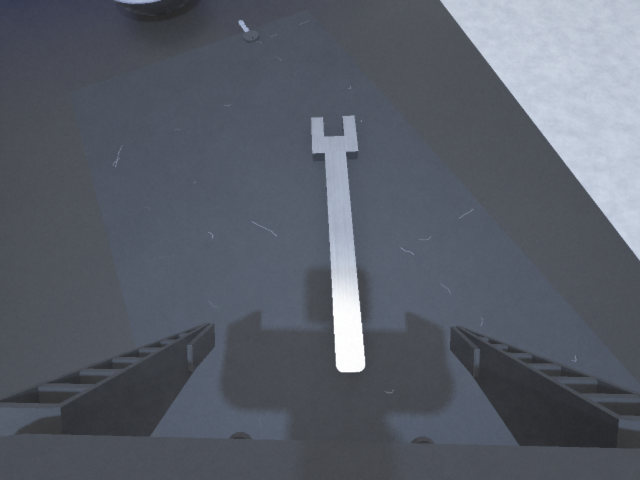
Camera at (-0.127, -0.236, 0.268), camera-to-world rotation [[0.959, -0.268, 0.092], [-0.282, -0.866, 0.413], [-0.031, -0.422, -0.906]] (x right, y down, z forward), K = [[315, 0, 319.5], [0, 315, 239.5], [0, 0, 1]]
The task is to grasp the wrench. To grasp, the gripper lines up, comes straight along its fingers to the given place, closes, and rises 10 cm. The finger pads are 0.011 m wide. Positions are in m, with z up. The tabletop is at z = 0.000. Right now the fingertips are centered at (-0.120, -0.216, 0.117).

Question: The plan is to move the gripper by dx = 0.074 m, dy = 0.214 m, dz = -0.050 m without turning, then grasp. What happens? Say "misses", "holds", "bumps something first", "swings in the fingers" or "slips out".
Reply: misses

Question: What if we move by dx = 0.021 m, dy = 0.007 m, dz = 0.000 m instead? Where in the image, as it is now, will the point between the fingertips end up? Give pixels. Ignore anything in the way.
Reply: (368, 309)

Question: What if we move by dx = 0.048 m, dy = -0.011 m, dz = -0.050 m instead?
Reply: (411, 343)
